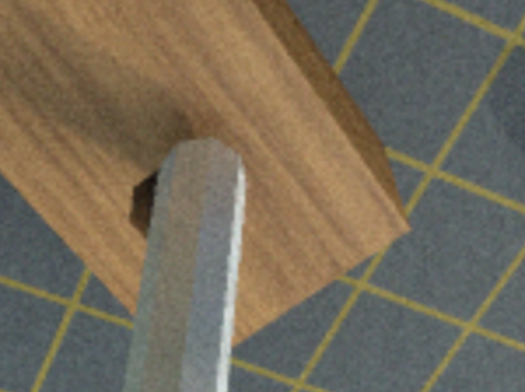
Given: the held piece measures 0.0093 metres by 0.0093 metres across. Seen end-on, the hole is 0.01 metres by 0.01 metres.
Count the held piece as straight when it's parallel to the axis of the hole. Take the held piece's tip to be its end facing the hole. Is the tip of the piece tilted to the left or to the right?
The tip is tilted to the right.
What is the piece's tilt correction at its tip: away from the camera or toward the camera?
The tip needs 5° away from the camera.
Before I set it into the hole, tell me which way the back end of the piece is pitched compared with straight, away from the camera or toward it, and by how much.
Away from the camera by 5°
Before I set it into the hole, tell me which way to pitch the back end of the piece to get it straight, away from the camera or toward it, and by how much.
Toward the camera by 5°
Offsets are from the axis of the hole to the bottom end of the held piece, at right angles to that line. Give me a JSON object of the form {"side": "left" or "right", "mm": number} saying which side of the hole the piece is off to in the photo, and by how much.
{"side": "right", "mm": 3.9}
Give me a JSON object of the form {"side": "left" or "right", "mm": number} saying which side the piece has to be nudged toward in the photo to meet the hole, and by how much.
{"side": "left", "mm": 3.9}
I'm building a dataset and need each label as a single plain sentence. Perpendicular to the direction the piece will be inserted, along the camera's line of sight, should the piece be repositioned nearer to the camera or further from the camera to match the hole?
It should be repositioned further from the camera.
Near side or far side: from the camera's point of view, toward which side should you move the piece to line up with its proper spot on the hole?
Far side
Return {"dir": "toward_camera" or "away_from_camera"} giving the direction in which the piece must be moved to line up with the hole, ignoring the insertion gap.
{"dir": "away_from_camera"}
